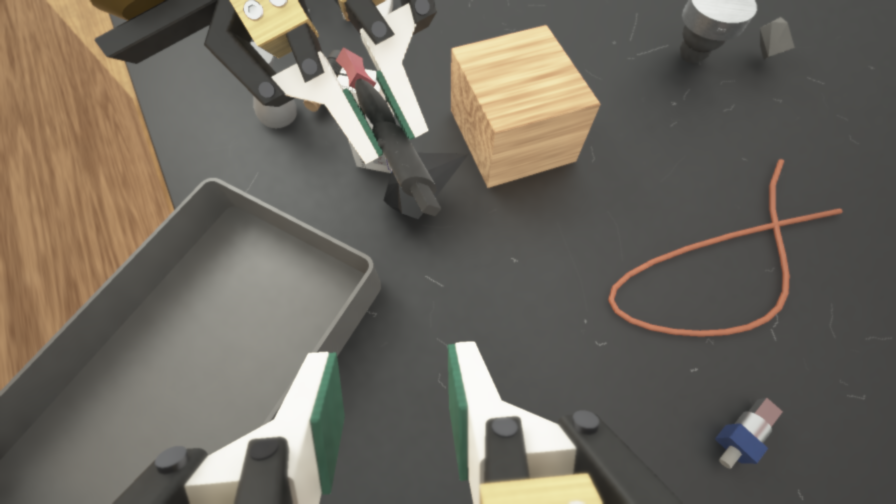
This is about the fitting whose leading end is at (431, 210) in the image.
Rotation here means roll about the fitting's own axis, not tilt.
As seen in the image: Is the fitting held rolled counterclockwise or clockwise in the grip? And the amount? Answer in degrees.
Counterclockwise, 32 deg
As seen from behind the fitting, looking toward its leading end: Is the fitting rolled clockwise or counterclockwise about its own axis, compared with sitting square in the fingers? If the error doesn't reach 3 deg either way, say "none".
Clockwise
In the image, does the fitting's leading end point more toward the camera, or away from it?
Toward
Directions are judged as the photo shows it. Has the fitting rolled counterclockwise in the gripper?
Yes
